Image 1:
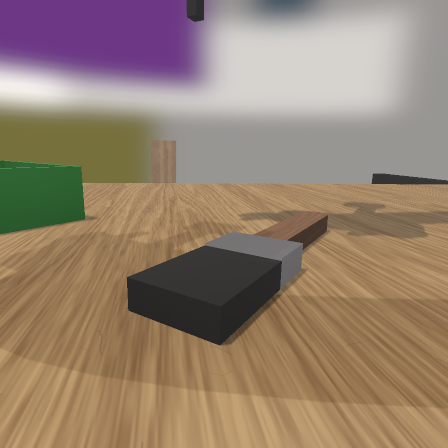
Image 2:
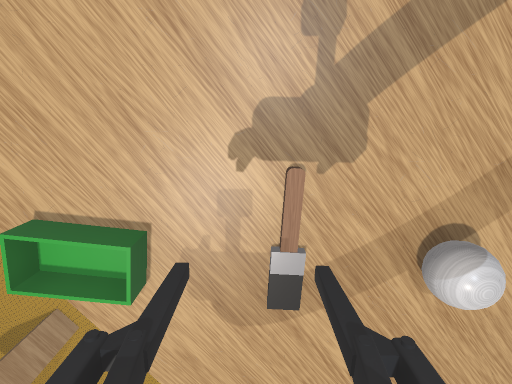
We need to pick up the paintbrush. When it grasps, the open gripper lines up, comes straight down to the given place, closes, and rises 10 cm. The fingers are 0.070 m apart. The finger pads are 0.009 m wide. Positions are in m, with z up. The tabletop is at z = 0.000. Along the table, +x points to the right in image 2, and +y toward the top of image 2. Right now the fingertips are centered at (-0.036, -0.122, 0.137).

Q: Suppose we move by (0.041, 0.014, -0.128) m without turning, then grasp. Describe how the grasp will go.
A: It's held firmly, and lifts cleanly.
